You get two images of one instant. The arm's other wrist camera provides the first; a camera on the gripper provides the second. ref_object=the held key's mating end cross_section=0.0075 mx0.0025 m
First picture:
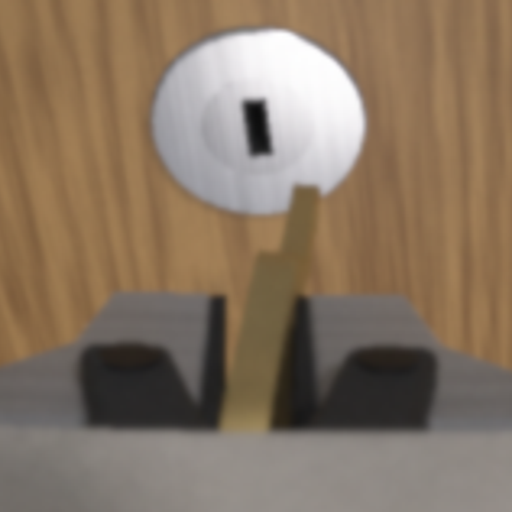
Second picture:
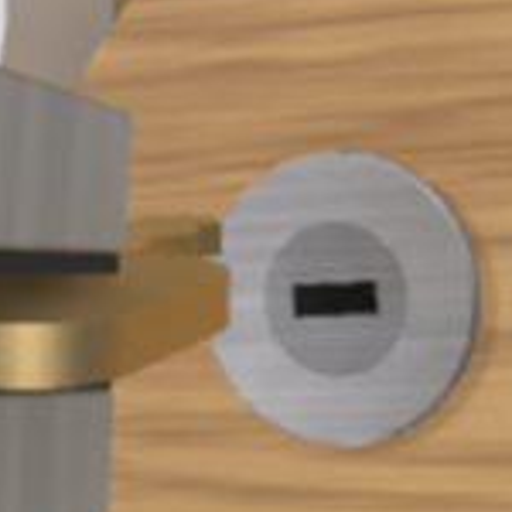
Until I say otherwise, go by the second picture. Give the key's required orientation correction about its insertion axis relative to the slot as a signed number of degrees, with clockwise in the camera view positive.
-7°

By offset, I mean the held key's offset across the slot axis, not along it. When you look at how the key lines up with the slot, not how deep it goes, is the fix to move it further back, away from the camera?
No

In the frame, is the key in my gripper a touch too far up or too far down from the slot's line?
up

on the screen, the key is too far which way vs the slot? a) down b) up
b

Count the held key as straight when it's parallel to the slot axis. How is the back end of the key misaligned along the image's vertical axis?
Tilted down

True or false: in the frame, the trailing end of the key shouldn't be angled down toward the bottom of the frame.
True
